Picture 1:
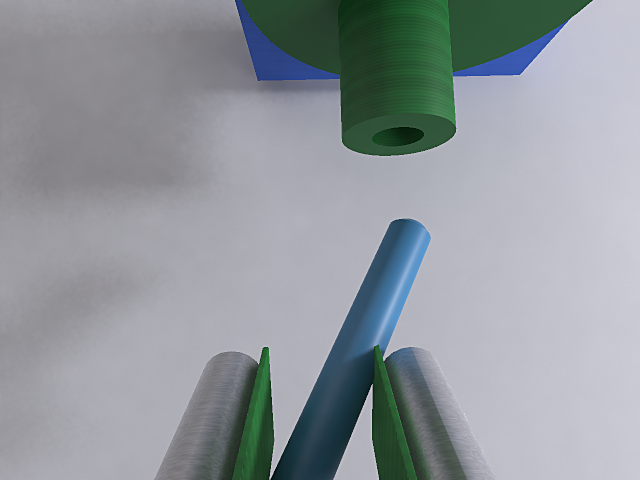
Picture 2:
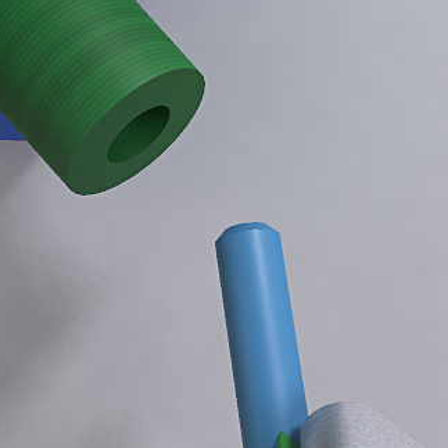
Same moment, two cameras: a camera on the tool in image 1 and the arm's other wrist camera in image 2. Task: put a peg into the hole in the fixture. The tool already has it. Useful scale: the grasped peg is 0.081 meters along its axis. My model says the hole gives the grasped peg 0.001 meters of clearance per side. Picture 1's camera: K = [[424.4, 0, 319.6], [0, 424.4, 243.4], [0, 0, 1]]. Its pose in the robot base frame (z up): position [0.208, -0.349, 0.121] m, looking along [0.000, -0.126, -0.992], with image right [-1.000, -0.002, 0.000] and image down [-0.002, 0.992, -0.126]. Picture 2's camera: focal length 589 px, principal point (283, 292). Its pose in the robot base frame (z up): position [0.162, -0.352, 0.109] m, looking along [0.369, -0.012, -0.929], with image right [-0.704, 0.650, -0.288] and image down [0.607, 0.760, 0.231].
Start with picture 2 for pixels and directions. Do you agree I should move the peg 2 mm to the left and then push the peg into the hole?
Not yet. Swing the peg's tail end 33° to the right and 10° further from the camera, pivoting on its tip. Then make that move, and guide it straight in.

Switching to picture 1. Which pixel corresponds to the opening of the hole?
(397, 137)

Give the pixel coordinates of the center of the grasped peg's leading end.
(412, 227)

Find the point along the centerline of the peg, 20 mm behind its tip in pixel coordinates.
(375, 312)

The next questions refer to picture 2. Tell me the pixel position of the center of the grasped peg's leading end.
(246, 228)

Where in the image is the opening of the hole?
(139, 135)

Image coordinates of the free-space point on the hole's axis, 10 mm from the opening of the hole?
(188, 190)

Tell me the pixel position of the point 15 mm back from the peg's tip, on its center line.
(262, 340)

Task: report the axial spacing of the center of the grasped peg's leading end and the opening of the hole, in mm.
19

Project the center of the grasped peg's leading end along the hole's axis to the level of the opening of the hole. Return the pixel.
(151, 123)

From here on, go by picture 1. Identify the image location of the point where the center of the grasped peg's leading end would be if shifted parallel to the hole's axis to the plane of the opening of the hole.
(407, 138)
